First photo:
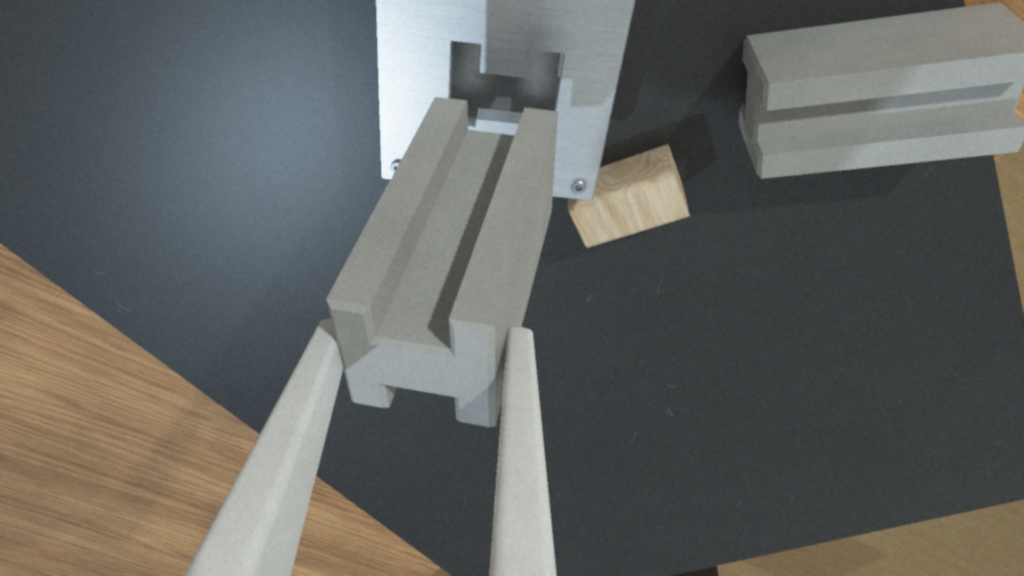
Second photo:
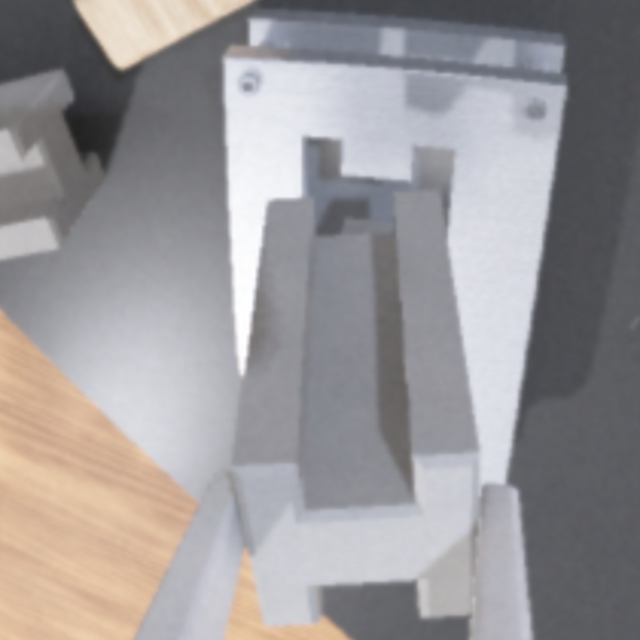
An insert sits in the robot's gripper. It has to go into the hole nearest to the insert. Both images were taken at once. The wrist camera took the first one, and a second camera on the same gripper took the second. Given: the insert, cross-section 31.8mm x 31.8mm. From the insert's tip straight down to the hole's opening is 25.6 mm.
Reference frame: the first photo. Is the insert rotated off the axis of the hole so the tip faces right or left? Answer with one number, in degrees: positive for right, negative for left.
9

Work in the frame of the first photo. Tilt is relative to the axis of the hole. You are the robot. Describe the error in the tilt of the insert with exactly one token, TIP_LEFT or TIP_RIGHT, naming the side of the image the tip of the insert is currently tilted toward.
TIP_RIGHT

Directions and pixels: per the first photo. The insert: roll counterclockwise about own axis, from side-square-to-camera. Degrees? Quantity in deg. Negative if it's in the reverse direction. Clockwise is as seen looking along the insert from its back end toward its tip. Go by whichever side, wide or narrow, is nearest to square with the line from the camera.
17

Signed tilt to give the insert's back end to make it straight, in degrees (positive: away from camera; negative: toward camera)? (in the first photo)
-4°

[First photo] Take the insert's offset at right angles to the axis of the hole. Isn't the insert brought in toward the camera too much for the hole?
No

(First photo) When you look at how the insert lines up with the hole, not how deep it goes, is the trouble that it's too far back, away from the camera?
Yes

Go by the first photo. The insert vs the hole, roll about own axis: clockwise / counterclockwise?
counterclockwise

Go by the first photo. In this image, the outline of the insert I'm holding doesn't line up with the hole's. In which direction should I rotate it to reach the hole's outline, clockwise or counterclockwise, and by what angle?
Clockwise, 4°.

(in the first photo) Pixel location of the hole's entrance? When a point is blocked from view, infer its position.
(502, 99)

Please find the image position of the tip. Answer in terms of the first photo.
(496, 154)

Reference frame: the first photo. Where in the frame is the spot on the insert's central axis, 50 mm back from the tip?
(448, 282)

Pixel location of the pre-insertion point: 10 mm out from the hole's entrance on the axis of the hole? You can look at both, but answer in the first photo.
(500, 116)

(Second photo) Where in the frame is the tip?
(357, 264)

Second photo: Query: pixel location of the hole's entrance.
(375, 208)

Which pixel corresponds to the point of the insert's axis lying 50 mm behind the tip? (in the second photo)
(360, 433)

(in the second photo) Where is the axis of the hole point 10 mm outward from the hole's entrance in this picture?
(368, 232)

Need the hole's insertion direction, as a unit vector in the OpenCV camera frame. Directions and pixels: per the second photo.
[0.05, -0.68, 0.73]

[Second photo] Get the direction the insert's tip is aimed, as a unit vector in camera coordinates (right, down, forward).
[-0.11, -0.64, 0.76]

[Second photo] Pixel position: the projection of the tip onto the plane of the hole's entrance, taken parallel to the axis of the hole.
(375, 197)

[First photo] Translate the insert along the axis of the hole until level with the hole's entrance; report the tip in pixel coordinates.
(502, 107)

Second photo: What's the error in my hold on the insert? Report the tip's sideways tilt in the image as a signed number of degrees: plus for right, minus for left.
-8°

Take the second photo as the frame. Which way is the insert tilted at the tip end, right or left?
Left

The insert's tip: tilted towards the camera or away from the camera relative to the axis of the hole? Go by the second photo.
away

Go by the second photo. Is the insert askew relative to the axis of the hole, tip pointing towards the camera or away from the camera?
away
